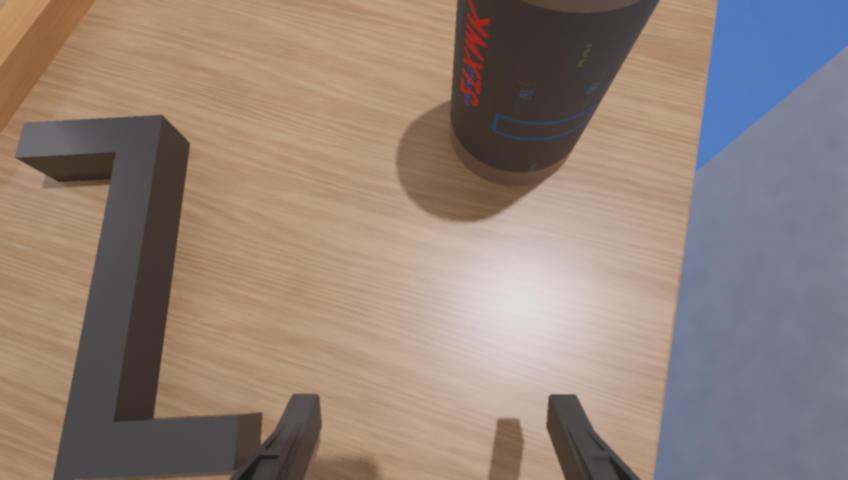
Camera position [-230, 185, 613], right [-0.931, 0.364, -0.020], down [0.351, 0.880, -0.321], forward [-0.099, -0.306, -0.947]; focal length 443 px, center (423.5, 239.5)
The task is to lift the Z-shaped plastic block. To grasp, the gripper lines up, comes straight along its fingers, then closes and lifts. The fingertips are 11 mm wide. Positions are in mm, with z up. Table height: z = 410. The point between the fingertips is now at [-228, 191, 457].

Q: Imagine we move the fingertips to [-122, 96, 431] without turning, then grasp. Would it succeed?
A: Yes.

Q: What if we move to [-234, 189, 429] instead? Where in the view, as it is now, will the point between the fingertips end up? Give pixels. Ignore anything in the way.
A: [445, 394]

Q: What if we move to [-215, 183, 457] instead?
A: [389, 400]

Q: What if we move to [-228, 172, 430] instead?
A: [415, 360]

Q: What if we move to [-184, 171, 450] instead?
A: [293, 400]

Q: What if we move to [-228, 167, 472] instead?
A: [404, 334]

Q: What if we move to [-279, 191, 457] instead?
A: [575, 351]
